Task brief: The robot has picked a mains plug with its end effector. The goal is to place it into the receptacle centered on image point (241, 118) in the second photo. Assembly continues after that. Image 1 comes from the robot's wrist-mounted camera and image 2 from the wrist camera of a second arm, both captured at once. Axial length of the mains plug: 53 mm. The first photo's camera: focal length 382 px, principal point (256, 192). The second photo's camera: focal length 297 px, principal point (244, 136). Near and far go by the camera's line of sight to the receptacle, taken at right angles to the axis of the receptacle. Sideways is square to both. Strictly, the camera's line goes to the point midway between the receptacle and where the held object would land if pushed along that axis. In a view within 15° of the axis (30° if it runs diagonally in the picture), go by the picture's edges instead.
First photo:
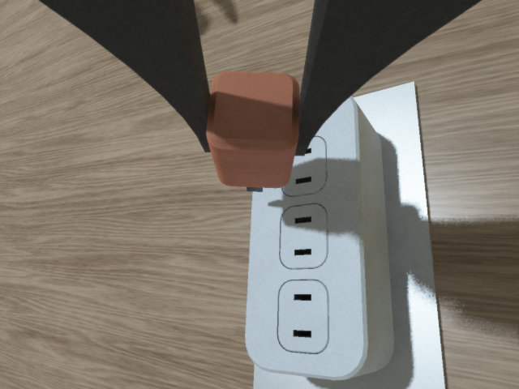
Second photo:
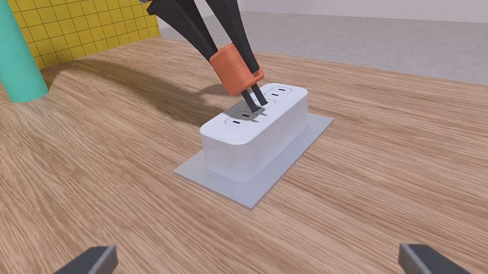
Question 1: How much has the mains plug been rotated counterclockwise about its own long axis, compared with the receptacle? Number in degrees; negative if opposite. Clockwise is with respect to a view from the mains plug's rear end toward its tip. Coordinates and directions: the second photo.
0
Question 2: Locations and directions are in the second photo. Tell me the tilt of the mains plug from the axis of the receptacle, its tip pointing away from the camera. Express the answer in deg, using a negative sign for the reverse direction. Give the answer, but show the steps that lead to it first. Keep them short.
If it were straight, the mains plug would be seen about 63° from end-on
It's seen about 84° from end-on
Its rear end leans 84 - 63 = 21° away from the camera, so its tip points towards the camera
So: -21
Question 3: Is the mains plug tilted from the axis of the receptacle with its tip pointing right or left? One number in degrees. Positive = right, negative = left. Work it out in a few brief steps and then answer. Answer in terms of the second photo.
Tip at (260, 108)
50 mm back along its center line: (227, 51)
If it were straight, that would be at (255, 44)
The difference has a component of 28.7 px left
At about 1.37 px/mm, that's 28.7 / 1.37 = 20.9 mm
Its rear end leans asin(20.9 / 50) = 25° that way, so its tip points right
So: 25
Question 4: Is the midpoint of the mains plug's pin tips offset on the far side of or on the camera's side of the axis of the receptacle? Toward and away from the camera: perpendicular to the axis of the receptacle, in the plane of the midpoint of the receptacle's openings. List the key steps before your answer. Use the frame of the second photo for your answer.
The second photo: tip at (260, 108), receptacle at (241, 118)
The first photo: tip at (255, 175), receptacle at (303, 166)
Let g be the gap along the axis, d the offset away from the second photo's camera, and s the offset to the right in the second photo
s ≈ 16.1 mm
In the second photo it looks 6.7 mm out along the axis: 0.88 g + 0.47 d - 0.02 s = 6.7
In the first photo it looks 12.6 mm out along the axis: 0.56 g - 0.82 d + 0.11 s = 12.6
Solving: g = 11.0 mm, d = -5.7 mm
So: Camera's side
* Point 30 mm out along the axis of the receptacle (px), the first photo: (266, 136)
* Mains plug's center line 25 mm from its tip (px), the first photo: (254, 149)
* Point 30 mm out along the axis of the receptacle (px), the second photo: (237, 84)
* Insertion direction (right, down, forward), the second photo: [0.09, 0.85, 0.53]
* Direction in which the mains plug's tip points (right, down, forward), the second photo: [0.50, 0.85, 0.17]
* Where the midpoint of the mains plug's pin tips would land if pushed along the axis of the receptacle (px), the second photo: (261, 120)
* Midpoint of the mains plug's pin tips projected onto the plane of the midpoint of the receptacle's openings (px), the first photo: (269, 184)
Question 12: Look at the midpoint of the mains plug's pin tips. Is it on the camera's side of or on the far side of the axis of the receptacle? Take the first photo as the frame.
Far side
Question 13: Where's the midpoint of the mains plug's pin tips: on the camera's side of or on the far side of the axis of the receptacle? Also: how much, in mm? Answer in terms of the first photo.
9.0 mm to the far side
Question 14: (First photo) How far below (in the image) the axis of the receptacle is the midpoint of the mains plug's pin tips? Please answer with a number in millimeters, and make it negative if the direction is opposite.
14.5
